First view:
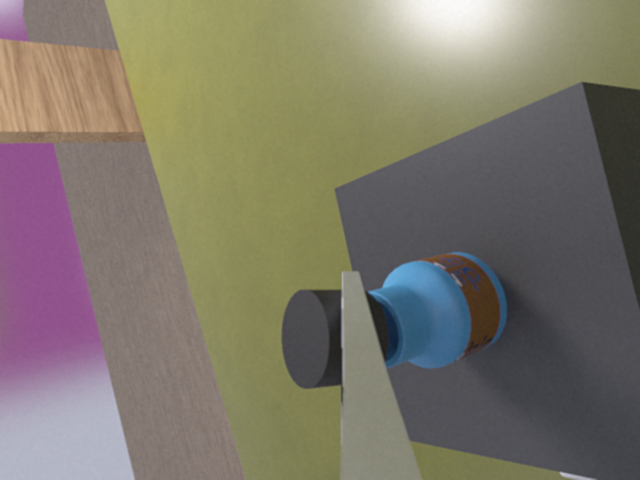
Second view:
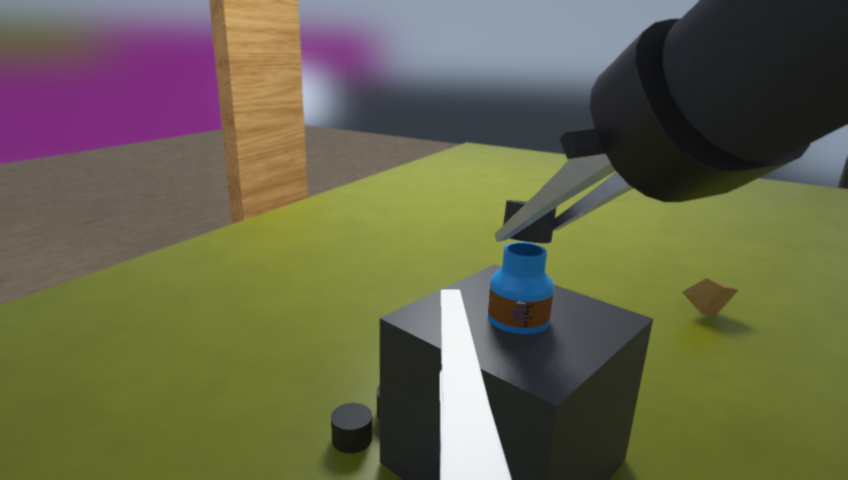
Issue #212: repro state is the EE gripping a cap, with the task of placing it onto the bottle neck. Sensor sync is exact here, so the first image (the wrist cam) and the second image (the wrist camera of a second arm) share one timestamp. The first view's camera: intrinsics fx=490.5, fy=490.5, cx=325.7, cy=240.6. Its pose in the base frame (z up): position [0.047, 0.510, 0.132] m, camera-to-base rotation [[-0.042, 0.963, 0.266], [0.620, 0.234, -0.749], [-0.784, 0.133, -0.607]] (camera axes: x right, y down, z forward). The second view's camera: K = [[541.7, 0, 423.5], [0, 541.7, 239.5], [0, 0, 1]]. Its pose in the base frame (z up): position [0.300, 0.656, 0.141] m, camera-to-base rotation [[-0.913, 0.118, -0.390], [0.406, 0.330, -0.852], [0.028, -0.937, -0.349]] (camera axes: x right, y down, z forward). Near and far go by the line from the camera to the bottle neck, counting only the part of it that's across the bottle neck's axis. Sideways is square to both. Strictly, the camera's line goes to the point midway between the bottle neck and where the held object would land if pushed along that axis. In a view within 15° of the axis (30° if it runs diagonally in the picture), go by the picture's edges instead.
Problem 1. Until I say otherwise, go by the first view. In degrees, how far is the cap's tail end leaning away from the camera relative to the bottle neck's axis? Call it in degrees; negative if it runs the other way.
2.1

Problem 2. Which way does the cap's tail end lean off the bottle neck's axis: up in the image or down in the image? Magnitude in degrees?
12.8° up

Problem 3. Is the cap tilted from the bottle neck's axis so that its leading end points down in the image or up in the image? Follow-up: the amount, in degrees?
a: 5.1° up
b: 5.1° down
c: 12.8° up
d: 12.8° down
d

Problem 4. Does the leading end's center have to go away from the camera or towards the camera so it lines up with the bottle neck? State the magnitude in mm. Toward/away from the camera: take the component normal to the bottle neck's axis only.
0.0 mm

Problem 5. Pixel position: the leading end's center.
(360, 335)

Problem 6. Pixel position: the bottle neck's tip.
(375, 330)

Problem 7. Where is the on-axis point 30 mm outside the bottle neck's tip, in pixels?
(302, 355)

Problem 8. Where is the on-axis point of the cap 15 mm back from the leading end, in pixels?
(321, 337)

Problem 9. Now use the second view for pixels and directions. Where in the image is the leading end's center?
(526, 238)

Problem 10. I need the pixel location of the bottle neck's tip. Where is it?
(525, 249)

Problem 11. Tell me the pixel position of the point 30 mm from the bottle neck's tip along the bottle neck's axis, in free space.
(530, 201)

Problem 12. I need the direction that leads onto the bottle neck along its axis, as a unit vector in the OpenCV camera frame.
[-0.03, 0.94, 0.35]

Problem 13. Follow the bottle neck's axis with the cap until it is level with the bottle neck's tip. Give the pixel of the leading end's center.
(525, 249)

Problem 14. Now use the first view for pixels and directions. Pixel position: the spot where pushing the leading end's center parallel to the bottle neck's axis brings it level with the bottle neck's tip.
(375, 330)
